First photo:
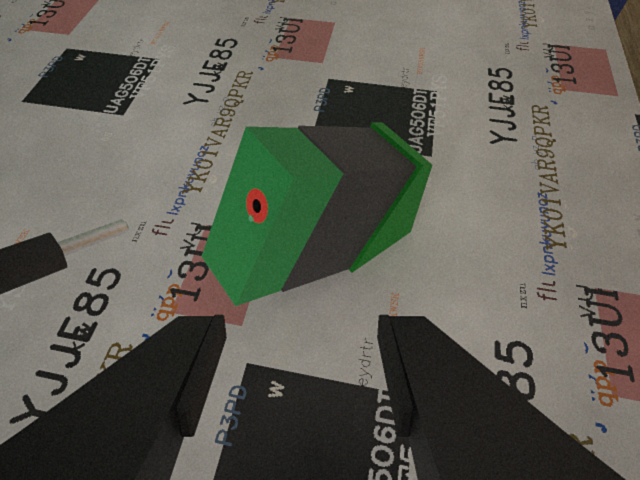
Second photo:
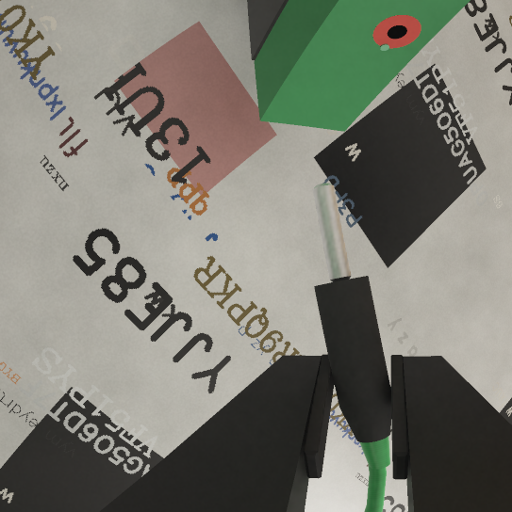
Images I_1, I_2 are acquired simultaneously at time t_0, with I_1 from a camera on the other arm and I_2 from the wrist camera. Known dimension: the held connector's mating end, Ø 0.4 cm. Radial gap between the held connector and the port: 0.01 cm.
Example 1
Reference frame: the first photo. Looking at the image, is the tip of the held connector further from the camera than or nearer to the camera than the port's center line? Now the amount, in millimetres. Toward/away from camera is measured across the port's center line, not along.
21.2 mm further
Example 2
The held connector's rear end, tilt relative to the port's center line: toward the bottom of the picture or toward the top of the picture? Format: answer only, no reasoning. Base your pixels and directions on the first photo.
down
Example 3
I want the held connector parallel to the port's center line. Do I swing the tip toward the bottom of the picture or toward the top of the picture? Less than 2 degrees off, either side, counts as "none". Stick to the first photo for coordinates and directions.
down
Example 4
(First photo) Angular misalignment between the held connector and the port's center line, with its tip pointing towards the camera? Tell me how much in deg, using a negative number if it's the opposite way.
3
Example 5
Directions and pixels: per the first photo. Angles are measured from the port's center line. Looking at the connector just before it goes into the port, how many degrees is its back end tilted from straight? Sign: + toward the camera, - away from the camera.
-3°
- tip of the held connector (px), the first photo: [126, 225]
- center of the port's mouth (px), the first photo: [256, 205]
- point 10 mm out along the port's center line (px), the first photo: [228, 210]
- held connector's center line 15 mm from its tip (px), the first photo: [70, 245]
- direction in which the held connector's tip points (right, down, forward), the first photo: [0.68, -0.38, 0.62]
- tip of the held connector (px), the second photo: [322, 185]
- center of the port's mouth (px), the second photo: [397, 32]
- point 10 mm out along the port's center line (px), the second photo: [408, 66]
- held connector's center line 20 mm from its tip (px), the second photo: [343, 291]
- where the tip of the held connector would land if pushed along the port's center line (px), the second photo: [301, 62]
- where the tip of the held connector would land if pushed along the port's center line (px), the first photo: [218, 211]
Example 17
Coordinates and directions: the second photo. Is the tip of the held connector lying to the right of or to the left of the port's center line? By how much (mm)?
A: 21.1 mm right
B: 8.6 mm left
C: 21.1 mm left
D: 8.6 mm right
C
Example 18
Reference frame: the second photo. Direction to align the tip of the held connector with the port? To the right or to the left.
right
